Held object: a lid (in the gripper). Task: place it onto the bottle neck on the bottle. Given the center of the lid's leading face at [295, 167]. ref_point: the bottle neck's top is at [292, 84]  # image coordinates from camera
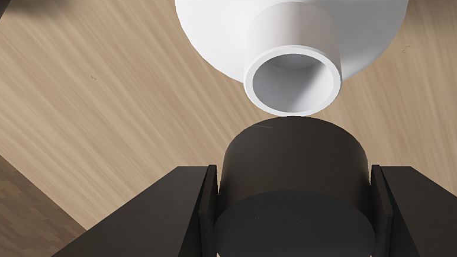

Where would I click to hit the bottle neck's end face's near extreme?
[292, 48]
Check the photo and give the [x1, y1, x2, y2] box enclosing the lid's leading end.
[223, 115, 367, 212]
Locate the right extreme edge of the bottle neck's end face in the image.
[340, 83]
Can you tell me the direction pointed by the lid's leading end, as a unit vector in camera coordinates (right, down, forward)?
[0.04, -0.67, 0.74]
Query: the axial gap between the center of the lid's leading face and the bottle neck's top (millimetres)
30 mm
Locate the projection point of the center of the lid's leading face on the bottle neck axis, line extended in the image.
[294, 181]
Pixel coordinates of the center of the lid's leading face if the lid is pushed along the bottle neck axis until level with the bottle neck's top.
[293, 71]
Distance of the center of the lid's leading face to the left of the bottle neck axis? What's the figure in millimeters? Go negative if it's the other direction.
0
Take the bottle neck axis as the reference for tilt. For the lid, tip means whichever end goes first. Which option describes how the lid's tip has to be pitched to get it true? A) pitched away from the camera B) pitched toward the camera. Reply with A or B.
B
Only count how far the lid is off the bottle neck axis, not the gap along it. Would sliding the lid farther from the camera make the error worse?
No
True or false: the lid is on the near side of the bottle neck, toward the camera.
True
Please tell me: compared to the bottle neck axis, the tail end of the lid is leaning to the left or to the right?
Left
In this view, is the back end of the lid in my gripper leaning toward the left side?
Yes
